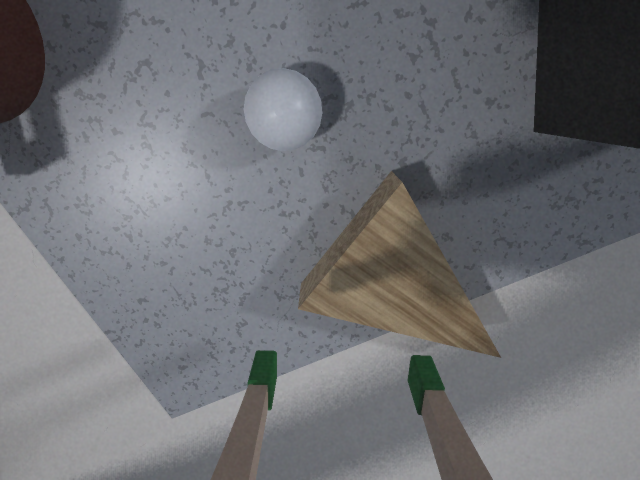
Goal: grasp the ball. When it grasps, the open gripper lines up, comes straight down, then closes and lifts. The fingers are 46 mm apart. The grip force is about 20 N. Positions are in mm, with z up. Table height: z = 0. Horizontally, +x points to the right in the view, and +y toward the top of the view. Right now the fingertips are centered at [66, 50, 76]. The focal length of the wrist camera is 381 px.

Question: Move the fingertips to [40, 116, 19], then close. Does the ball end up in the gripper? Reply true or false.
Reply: false

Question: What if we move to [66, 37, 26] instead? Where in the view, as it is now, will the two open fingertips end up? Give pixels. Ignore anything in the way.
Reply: [289, 318] and [384, 321]
